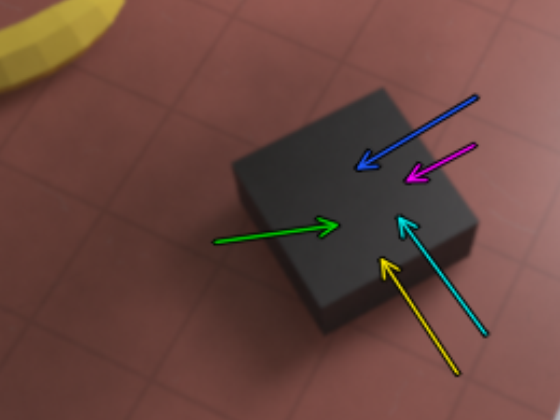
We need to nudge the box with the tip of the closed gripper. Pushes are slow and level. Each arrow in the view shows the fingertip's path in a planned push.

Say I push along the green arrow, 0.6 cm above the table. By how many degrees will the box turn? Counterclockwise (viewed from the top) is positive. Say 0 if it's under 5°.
0

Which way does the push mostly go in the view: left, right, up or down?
right
